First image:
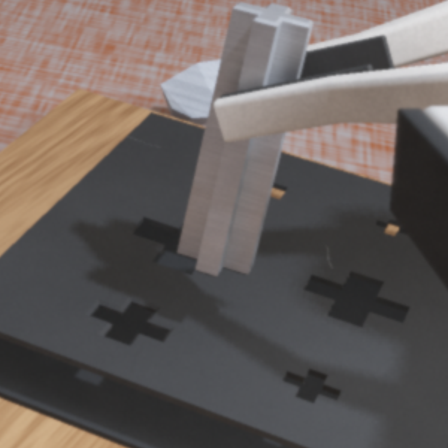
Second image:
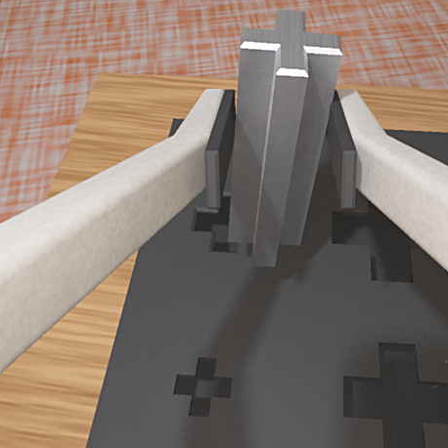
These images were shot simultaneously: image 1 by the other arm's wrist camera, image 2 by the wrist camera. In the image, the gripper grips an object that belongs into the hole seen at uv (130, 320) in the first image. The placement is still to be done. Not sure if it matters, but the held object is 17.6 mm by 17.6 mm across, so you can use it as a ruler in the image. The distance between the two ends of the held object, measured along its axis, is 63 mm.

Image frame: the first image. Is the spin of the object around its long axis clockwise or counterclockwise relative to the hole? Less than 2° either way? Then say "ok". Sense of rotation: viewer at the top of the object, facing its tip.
counterclockwise
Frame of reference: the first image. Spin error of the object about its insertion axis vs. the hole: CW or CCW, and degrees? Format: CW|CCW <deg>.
CCW 3.7
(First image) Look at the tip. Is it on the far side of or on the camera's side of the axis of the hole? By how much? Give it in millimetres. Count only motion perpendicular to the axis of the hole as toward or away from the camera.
far side, 8 mm
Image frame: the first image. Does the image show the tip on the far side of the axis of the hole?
yes
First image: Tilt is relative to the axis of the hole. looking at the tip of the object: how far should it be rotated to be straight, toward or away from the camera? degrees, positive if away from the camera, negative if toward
+5.0°
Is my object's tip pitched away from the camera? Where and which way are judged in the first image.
No.
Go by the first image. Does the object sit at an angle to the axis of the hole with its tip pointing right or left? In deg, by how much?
left, 1.3°
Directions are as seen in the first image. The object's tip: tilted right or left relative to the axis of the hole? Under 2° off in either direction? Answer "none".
none
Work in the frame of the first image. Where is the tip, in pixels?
(214, 261)
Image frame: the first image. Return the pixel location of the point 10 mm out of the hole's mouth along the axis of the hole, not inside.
(136, 285)
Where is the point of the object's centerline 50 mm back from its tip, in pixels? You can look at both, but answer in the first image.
(260, 66)
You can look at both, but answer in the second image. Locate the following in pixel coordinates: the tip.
(264, 235)
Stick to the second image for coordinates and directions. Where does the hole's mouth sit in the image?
(228, 220)
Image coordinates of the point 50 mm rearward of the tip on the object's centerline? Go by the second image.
(284, 91)
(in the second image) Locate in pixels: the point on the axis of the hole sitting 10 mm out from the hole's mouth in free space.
(226, 199)
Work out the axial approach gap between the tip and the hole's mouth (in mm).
16 mm
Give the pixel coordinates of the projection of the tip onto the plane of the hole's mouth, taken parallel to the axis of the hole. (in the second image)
(264, 269)
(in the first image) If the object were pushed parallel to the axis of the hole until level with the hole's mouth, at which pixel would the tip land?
(202, 318)
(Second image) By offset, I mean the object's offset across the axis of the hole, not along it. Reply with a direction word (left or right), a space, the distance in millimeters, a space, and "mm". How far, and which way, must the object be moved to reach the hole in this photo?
left 9 mm
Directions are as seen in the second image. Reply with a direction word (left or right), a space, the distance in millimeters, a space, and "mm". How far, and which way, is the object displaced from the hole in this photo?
right 9 mm
